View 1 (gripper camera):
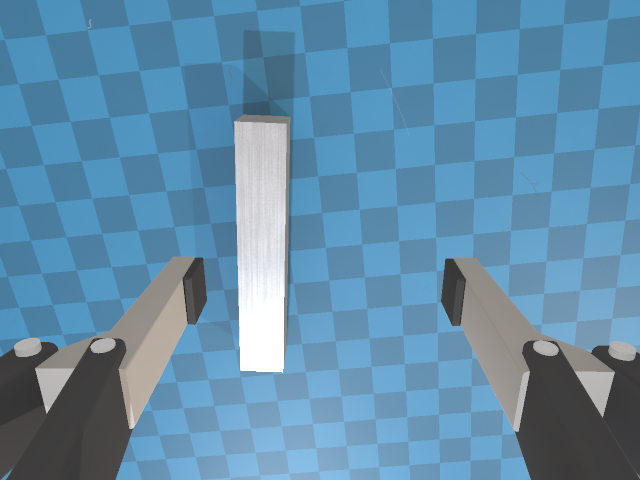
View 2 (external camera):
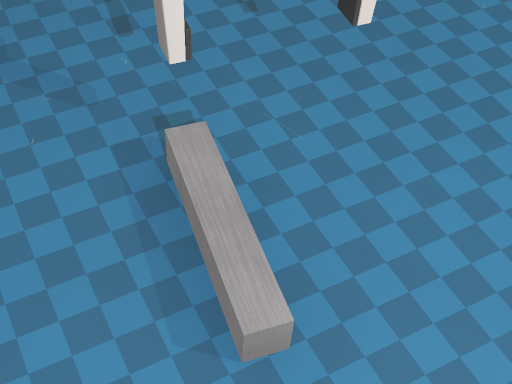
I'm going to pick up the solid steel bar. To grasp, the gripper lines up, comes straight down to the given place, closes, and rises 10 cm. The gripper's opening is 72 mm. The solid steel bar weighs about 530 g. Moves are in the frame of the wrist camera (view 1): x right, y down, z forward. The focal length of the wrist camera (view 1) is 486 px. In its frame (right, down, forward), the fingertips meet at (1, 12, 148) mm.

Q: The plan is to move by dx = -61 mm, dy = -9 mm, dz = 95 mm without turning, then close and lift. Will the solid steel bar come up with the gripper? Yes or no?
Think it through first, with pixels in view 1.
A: Open fingertips: (127, 245) and (272, 245)
Their height above the table: 10 mm
Way in: a finger hits the solid steel bar at (269, 243).
Answer: No

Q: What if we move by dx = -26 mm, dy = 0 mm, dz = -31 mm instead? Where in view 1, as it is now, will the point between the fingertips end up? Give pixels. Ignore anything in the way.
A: (216, 289)

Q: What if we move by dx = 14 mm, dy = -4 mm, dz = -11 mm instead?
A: (372, 268)

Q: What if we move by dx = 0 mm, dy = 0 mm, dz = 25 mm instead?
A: (323, 273)

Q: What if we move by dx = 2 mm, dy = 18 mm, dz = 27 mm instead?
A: (327, 325)

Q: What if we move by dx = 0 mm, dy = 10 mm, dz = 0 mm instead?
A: (323, 312)

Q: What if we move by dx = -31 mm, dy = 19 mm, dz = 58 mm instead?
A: (249, 313)

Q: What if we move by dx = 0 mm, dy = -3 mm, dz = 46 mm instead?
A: (322, 262)

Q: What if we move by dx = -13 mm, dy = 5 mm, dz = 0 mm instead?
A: (281, 295)
